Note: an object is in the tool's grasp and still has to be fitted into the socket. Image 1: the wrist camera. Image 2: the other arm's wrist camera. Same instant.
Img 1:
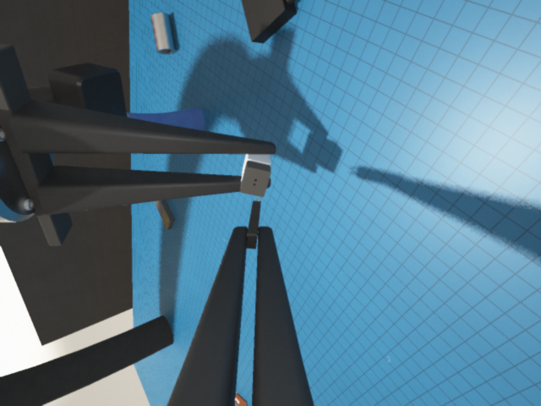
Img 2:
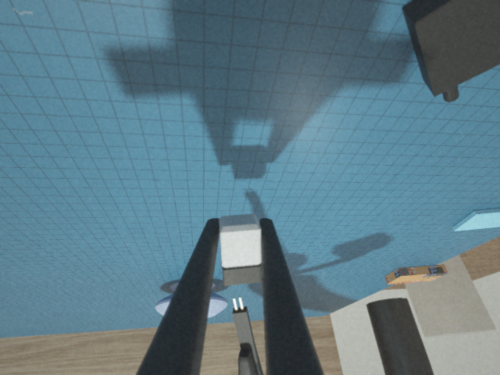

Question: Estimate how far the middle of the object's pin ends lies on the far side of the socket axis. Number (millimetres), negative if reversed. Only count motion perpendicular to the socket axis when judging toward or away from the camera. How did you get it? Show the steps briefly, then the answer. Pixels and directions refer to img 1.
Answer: Img 1: leading end at [257, 201], socket at [255, 182]
Img 2: leading end at [236, 297], socket at [240, 274]
Let g be the gap along the axis, d the offset away from img 1's camera, and s the offset to the right in img 1
s ≈ 1.2 mm
In img 1 it looks 8.4 mm out along the axis: 0.51 g + 0.86 d - 0.01 s = 8.4
In img 2 it looks 9.3 mm out along the axis: 0.8 g - 0.07 d - 0.59 s = 9.3
Solving: g = 12.7 mm, d = 2.2 mm
Answer: 2.2
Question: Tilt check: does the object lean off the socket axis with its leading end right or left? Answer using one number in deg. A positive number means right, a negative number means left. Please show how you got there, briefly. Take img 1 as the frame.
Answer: Leading end at [257, 201]
30 mm back along its center line: [252, 236]
If it were straight, that would be at [256, 247]
The difference has a component of 4.2 px left
At about 2.76 px/mm, that's 4.2 / 2.76 = 1.5 mm
Its back end leans asin(1.5 / 30) = 3° that way, so its leading end points right
Answer: 3
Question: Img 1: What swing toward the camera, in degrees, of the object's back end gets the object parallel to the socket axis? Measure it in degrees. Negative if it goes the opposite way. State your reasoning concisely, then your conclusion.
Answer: Leading end at [257, 201]
30 mm back along its center line: [252, 236]
If it were straight, that would be at [256, 247]
The difference has a component of 10.0 px toward the camera
At about 2.07 px/mm, that's 10.0 / 2.07 = 4.8 mm
Its back end leans asin(4.8 / 30) = 9° that way, so its leading end points away from the camera
Answer: -9
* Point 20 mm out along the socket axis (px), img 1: [254, 206]
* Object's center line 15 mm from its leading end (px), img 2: [243, 326]
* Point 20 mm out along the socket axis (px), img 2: [242, 314]
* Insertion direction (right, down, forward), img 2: [-0.02, -0.94, -0.33]
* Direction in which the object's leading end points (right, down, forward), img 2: [-0.18, -0.95, -0.27]
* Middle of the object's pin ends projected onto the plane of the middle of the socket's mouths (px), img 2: [235, 272]
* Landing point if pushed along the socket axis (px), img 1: [257, 186]
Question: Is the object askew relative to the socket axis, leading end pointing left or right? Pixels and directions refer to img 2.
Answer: Left
